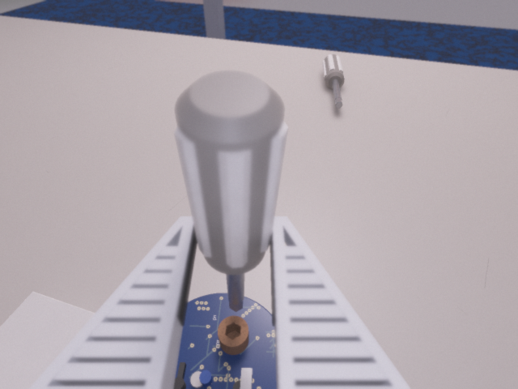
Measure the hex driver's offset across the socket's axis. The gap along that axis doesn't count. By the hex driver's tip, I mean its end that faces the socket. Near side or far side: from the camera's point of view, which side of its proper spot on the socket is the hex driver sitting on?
Far side
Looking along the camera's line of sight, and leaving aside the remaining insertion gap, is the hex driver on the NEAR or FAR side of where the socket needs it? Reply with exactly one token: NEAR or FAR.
FAR
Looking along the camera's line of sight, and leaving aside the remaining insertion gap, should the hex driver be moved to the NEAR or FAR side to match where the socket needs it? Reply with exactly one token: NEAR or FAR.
NEAR
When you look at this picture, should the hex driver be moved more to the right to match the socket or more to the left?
left
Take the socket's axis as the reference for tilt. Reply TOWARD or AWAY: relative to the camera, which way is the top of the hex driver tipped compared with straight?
TOWARD
